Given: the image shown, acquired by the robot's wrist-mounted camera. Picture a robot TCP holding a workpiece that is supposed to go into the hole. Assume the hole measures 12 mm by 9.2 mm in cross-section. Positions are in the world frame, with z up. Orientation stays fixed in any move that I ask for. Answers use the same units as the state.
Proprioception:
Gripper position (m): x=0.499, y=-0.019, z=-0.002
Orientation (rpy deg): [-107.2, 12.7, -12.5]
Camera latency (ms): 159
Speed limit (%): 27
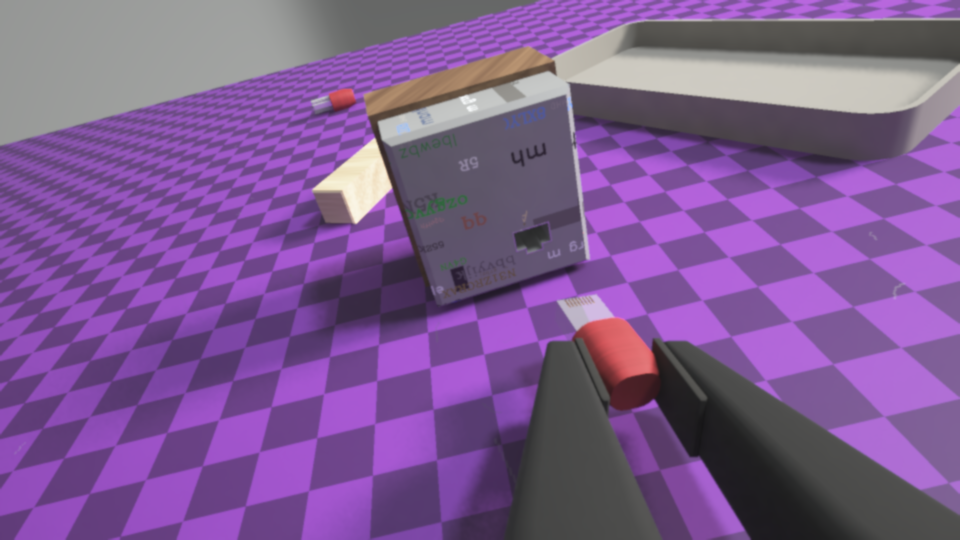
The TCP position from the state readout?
x=0.499, y=-0.019, z=-0.002
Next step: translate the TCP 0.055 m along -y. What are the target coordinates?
x=0.499, y=-0.074, z=-0.002
